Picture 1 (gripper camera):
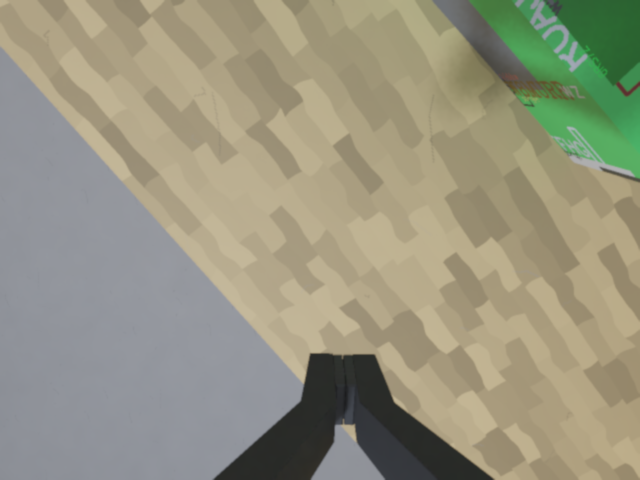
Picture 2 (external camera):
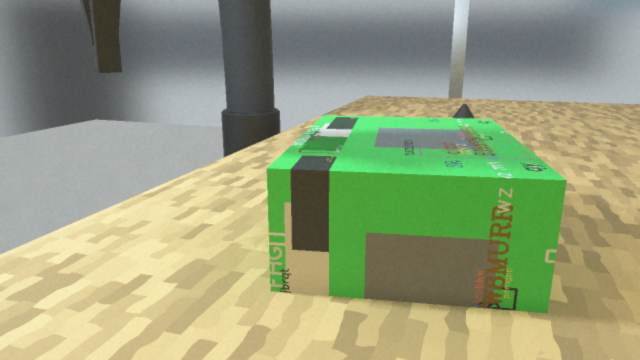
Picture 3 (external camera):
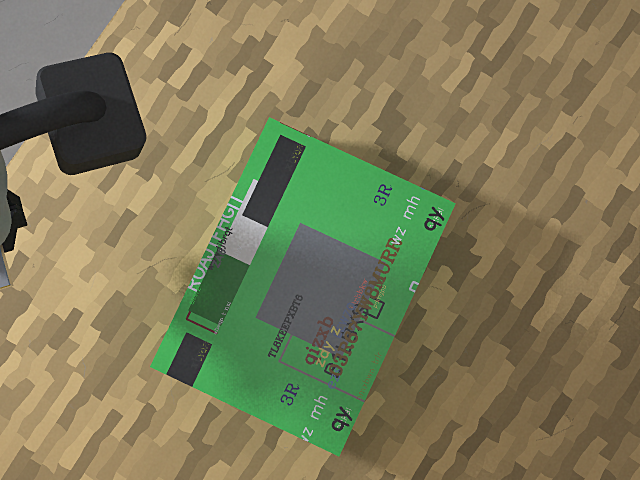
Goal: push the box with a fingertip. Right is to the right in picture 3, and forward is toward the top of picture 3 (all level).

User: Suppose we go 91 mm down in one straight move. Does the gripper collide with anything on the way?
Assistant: No.
